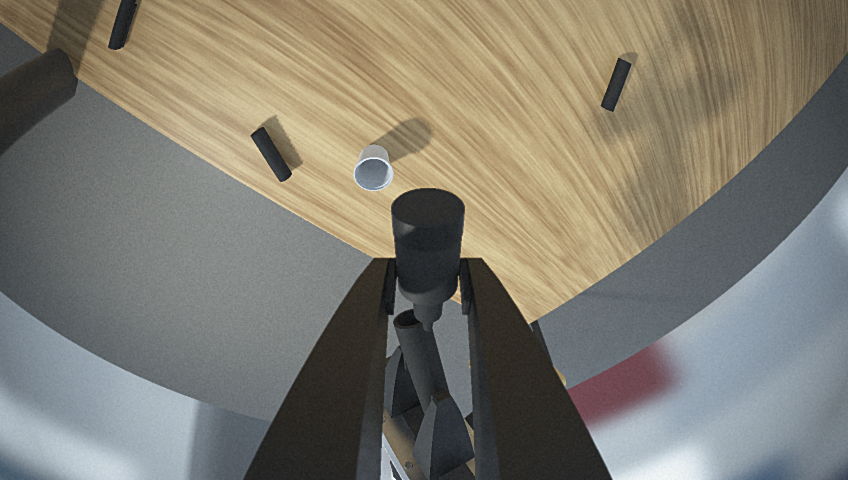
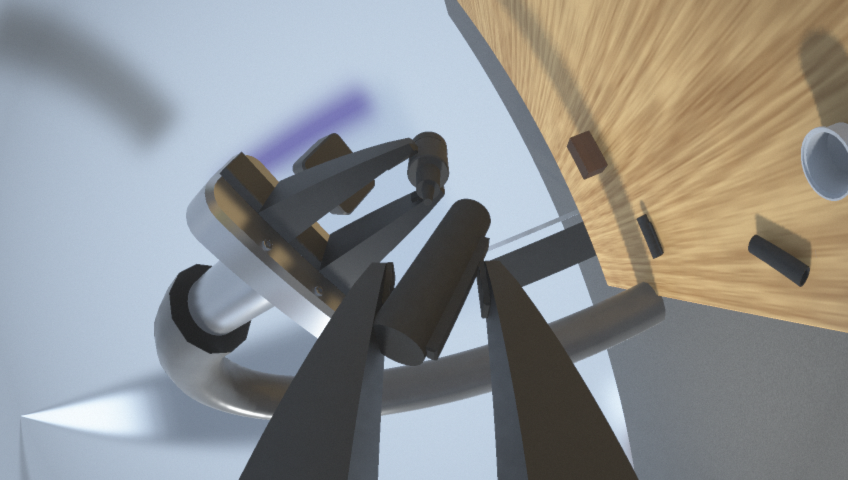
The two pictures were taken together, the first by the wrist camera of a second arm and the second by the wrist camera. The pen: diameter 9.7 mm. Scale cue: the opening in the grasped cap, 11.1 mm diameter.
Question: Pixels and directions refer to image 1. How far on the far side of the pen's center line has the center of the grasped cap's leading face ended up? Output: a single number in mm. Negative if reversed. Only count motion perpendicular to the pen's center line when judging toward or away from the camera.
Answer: 12.3
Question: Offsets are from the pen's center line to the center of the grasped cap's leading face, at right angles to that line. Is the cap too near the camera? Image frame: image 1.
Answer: No
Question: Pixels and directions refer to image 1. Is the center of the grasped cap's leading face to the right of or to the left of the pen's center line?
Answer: left
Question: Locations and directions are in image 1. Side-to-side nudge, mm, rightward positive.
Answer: 6.0 mm
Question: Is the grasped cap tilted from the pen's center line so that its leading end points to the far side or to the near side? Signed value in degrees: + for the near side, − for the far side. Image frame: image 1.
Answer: -20
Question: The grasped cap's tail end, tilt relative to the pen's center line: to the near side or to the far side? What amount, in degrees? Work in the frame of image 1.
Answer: near side, 20°
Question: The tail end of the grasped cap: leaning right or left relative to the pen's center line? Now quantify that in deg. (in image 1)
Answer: right, 12°
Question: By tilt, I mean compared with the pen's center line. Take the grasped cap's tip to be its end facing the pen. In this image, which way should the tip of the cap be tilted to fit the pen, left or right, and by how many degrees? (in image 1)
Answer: Right, 12 degrees
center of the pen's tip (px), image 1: (427, 328)
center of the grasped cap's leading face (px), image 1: (410, 317)
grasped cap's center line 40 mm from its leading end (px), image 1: (432, 391)
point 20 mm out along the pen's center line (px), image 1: (427, 359)
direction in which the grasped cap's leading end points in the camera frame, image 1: [-0.22, -0.92, -0.32]
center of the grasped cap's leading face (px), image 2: (470, 217)
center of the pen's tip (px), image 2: (427, 202)
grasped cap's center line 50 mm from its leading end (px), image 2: (398, 339)
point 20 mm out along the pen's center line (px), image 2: (427, 239)
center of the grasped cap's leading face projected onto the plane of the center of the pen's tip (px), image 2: (467, 200)
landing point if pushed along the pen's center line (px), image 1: (409, 300)
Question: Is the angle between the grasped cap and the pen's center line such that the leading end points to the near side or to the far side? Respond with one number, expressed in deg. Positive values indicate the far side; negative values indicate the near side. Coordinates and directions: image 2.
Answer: 3
